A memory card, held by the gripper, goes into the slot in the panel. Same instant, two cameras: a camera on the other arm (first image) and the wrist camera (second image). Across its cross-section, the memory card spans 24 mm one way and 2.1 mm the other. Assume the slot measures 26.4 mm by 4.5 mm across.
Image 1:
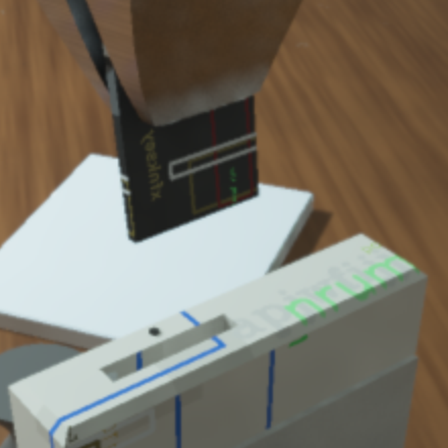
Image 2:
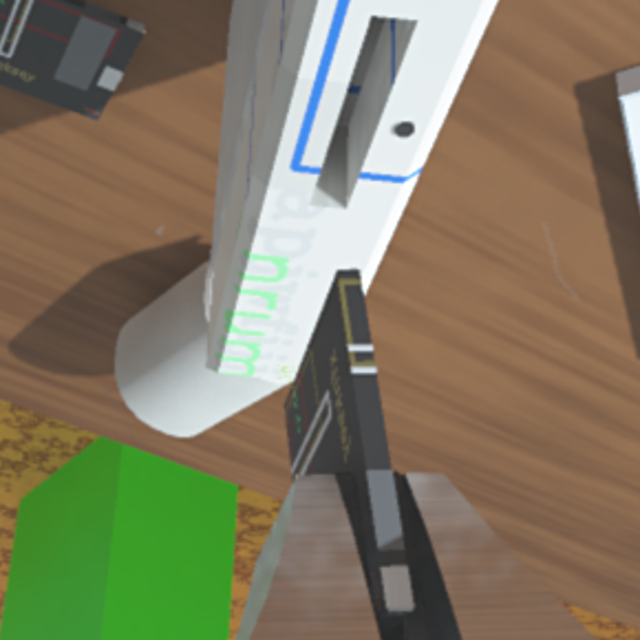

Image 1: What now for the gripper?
Swing the memory card's tail end 4° right and 7° closer to the camera, pivoting on its leading end. Shift the memory card 4.4 mm left. Then slide it straight in.
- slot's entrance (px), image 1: (170, 346)
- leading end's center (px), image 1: (195, 218)
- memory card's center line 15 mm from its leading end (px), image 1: (187, 126)
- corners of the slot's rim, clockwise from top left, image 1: (98, 368), (223, 313), (239, 325), (113, 382)
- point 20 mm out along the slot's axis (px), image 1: (168, 248)
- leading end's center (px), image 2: (317, 342)
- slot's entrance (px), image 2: (357, 122)
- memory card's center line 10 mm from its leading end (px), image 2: (329, 431)
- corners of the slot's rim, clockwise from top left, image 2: (371, 15), (418, 20), (346, 209), (308, 205)
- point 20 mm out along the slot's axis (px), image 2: (355, 277)
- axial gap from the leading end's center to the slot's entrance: 25.7 mm
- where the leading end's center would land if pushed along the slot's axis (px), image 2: (323, 143)
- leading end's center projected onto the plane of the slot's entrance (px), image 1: (196, 347)
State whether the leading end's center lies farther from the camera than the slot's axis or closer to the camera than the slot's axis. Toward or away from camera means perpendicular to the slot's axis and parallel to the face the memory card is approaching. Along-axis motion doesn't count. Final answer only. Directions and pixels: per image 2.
farther
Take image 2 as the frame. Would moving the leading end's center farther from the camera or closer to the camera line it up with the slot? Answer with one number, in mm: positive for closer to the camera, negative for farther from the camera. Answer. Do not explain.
+2.7
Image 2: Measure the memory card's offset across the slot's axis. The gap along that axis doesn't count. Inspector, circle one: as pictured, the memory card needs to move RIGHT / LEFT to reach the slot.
Right
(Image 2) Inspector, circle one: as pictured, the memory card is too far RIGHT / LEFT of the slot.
Left
